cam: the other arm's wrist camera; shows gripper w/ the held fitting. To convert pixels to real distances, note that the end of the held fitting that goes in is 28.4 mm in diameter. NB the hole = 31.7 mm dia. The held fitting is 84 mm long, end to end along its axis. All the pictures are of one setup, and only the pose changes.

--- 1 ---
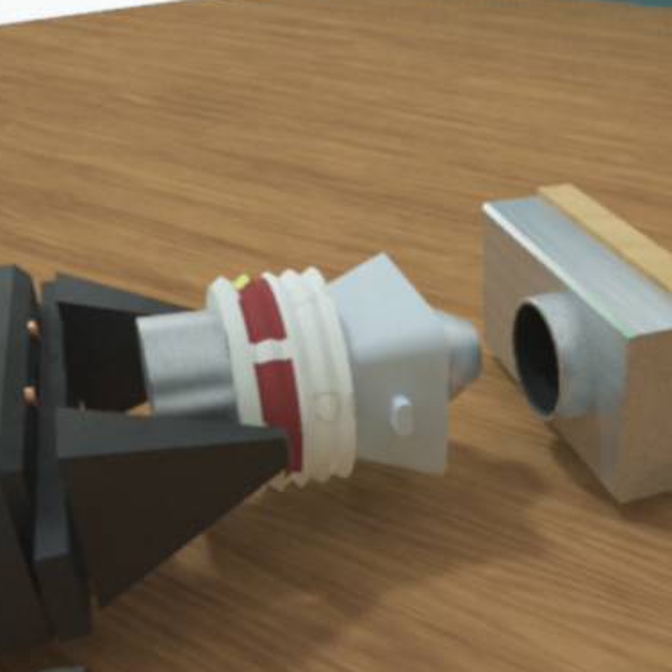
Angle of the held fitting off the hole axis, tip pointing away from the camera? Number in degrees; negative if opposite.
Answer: 2.6
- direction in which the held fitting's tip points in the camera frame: [0.89, -0.16, 0.43]

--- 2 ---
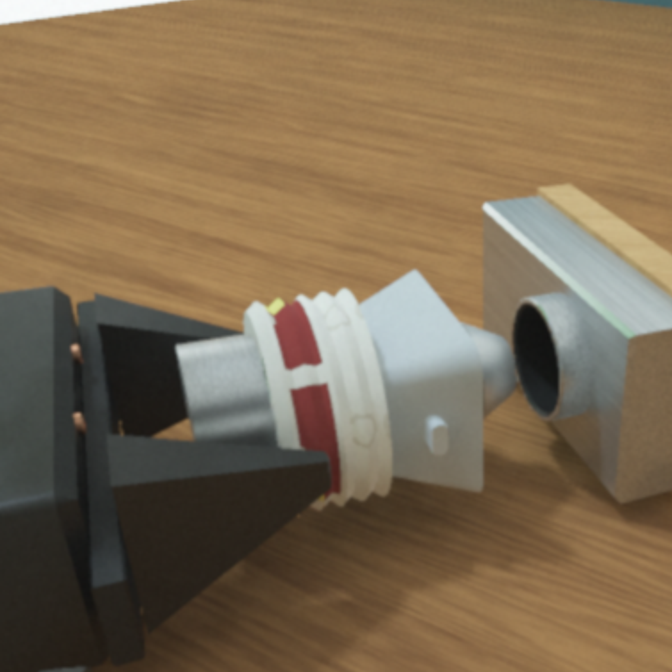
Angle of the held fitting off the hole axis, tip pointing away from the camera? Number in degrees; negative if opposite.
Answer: 0.0
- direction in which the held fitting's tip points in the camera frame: [0.90, -0.18, 0.39]

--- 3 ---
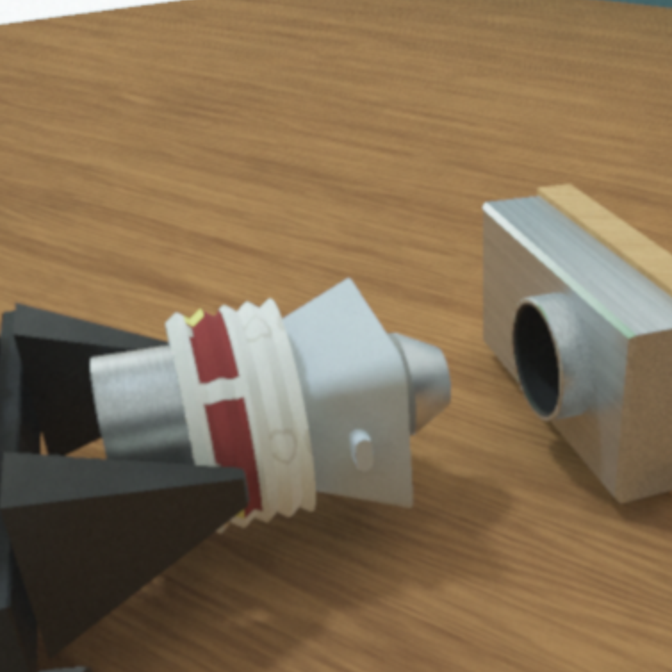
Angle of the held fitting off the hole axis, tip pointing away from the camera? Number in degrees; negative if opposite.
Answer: 0.0
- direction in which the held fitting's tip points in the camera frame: [0.90, -0.18, 0.39]
